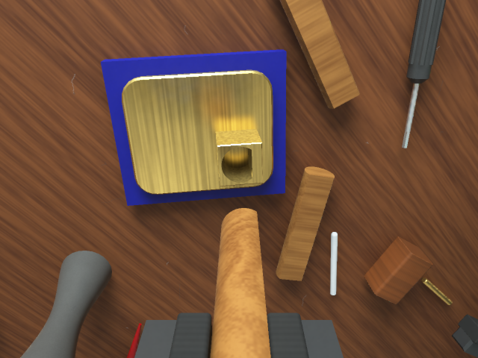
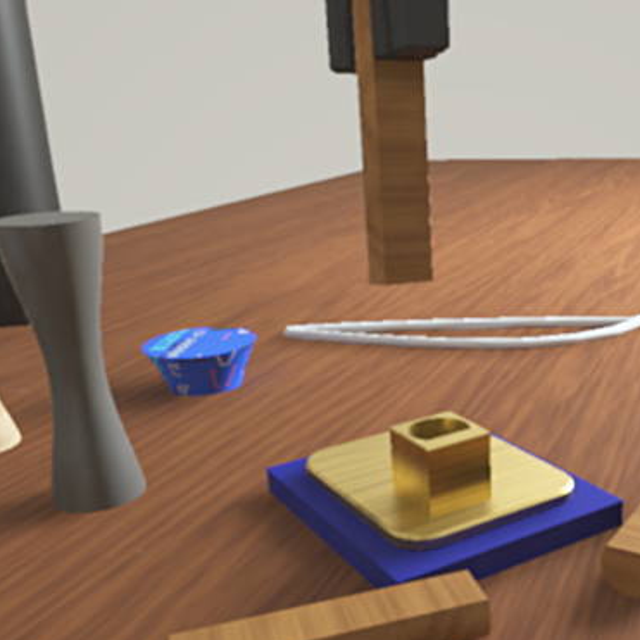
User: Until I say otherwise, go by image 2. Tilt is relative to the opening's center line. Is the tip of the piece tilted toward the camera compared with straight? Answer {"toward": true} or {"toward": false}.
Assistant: {"toward": true}
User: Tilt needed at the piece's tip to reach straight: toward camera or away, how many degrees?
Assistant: Away, 6°
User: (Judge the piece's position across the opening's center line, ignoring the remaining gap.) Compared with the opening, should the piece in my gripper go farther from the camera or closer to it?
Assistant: It should go farther from the camera.
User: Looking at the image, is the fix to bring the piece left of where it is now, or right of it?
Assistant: The fix is to bring it right.
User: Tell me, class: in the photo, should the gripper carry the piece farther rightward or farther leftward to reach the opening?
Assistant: It should carry it farther rightward.
